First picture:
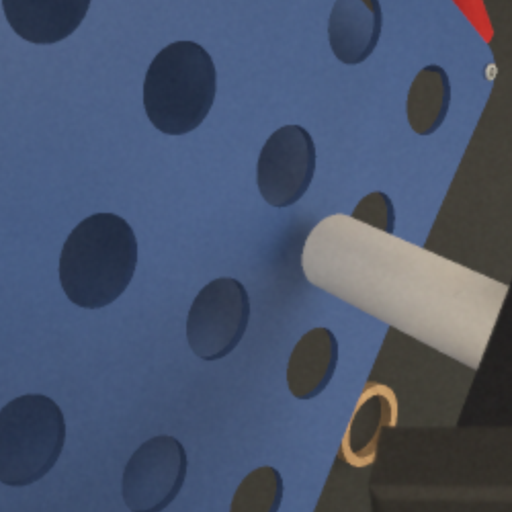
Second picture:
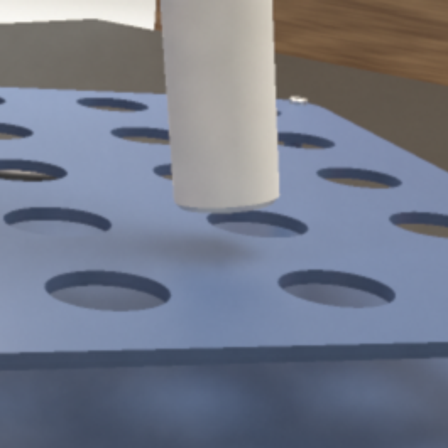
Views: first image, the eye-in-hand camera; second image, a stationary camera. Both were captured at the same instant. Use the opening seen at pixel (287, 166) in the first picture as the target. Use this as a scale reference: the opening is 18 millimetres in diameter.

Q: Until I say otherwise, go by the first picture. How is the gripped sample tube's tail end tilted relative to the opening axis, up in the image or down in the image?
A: Down

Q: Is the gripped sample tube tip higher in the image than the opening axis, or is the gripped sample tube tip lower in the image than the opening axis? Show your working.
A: Tip at x=329, y=249, opening at x=287, y=166
Gap along the axis ≈ 7.5 mm
Pushed straight in, it lands at x=305, y=242
Its miss has a component of 68.5 px down in the image
Scale that way ≈ 4.6 px/mm
Offset = 68.5 / 4.6 = 14.9 mm
=> Lower

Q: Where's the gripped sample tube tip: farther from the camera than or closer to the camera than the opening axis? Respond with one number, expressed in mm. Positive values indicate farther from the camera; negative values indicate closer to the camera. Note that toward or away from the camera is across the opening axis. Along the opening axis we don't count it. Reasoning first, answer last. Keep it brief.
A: The first picture: tip at x=329, y=249, opening at x=287, y=166
The second picture: tip at x=226, y=203, opening at x=257, y=223
Let g be the gap along the axis, d the offset away from the first picture's camera, and s the offset downward in the first picture
s ≈ 14.9 mm
In the first picture it looks 13.6 mm out along the axis: 0.73 g + 0.69 d - 0.03 s = 13.6
In the second picture it looks 2.5 mm out along the axis: 0.97 g - 0.21 d - 0.14 s = 2.5
Solving: g = 7.4 mm, d = 12.5 mm
=> 12.5

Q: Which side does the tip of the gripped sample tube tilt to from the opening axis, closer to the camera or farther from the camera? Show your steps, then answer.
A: If it were straight, the gripped sample tube would be seen about 50° from end-on
It's seen about 43° from end-on
Its tail end leans 50 - 43 = 7° closer to the camera, so its tip points farther from the camera
=> Farther
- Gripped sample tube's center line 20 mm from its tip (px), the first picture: x=390, y=278
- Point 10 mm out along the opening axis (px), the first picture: x=321, y=174
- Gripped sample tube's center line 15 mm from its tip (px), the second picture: x=221, y=107
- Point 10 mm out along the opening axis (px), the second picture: x=263, y=166
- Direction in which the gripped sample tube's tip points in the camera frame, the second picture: [0.05, 0.94, 0.34]
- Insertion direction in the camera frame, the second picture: [-0.10, 0.91, 0.40]
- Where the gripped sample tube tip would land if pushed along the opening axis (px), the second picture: x=222, y=249

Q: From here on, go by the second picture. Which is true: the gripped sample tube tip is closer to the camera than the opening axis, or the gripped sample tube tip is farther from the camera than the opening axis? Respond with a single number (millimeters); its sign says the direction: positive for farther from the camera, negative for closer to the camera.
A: -18.7

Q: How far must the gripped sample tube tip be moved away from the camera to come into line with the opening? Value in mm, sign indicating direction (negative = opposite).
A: 18.7
